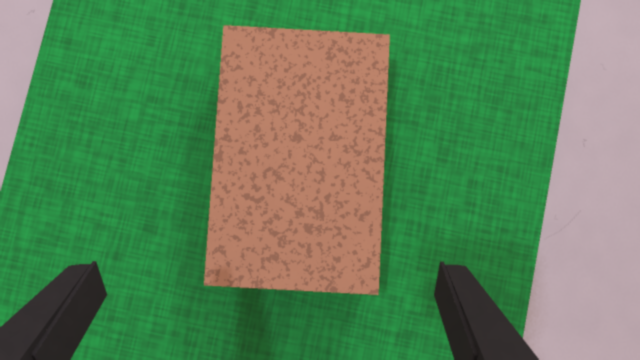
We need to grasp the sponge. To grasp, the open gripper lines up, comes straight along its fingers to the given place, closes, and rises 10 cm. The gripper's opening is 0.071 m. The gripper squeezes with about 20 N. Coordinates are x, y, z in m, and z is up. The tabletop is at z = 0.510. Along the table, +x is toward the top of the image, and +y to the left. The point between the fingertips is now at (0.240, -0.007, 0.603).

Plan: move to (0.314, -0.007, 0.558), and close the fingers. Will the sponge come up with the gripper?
No
